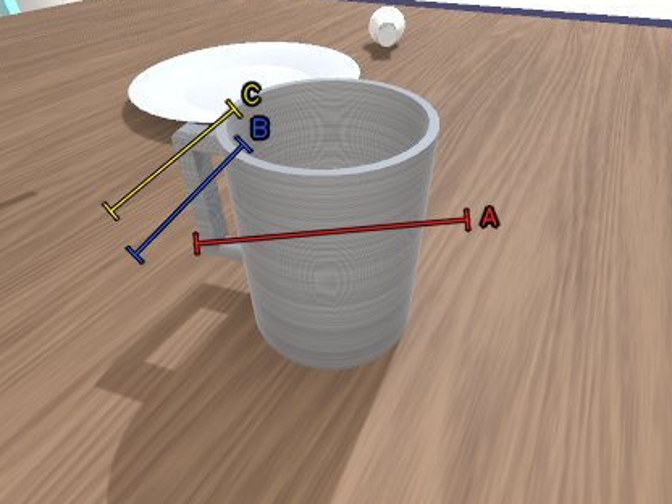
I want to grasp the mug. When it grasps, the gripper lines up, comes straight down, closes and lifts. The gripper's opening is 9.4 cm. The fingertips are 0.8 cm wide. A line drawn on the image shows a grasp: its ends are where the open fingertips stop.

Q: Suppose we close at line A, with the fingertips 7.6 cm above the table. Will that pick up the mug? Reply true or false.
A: false
